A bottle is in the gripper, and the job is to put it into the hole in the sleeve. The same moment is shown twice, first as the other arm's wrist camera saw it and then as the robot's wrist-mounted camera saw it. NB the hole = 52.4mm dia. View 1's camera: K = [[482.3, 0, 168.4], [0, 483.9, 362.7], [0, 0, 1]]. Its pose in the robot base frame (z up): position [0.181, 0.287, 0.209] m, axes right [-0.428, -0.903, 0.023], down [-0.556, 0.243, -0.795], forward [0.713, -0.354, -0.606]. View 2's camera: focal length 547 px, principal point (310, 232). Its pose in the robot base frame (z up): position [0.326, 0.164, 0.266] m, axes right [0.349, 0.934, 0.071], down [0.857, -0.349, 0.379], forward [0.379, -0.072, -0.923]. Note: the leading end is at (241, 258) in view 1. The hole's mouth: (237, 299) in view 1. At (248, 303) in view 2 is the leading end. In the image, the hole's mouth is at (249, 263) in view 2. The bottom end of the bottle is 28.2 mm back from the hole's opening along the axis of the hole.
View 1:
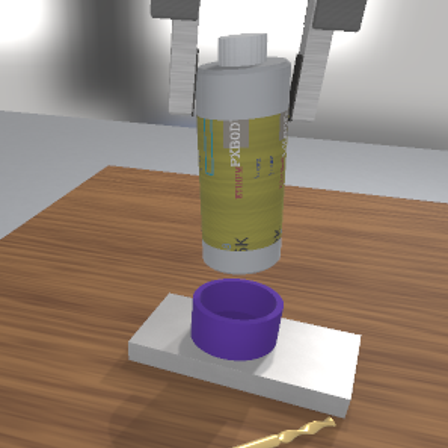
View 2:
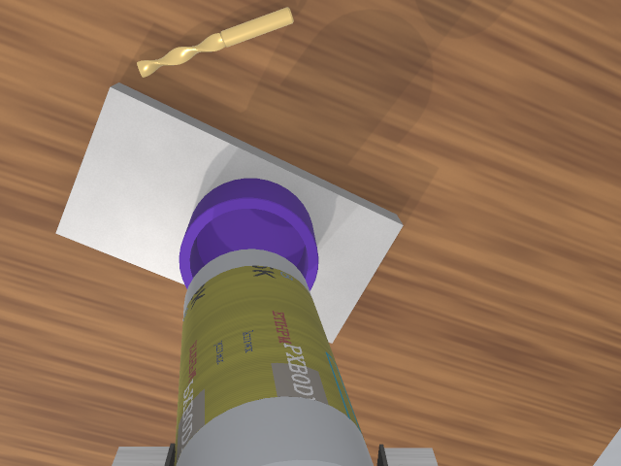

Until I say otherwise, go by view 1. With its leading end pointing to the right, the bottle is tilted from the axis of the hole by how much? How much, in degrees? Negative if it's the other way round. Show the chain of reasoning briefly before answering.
Leading end at (241, 258)
50 mm back along its center line: (241, 180)
If it were straight, that would be at (250, 179)
The difference has a component of 9.1 px to the left
At about 1.7 px/mm, that's 9.1 / 1.7 = 5.4 mm
Its back end leans asin(5.4 / 50) = 6° that way, so its leading end points to the right
=> 6
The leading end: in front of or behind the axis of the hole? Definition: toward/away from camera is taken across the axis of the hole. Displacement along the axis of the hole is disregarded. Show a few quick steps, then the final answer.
View 1: leading end at (241, 258), hole at (237, 299)
View 2: leading end at (248, 303), hole at (249, 263)
Let g be the gap along the axis, d the offset away from view 1's camera, and s the offset to the right in view 1
s ≈ -1.2 mm
In view 1 it looks 26.6 mm out along the axis: 0.87 g + 0.49 d = 26.6
In view 2 it looks 15.9 mm out along the axis: 0.43 g + 0.89 d - 0.13 s = 15.9
Solving: g = 28.3 mm, d = 4.0 mm
=> behind
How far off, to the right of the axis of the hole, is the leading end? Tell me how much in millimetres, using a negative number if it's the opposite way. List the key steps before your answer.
Leading end at (241, 258), hole at (237, 299)
Gap along the axis ≈ 28.2 mm
Pushed straight in, it lands at (236, 296)
Its miss has a component of 1.7 px to the left
Scale that way ≈ 1.47 px/mm
Offset = 1.7 / 1.47 = 1.2 mm
=> -1.2
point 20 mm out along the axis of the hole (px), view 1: (241, 272)
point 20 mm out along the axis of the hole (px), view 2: (248, 284)
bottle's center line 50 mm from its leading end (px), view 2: (259, 383)
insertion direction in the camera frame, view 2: [-0.07, -0.38, 0.92]
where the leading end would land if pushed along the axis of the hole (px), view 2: (250, 272)
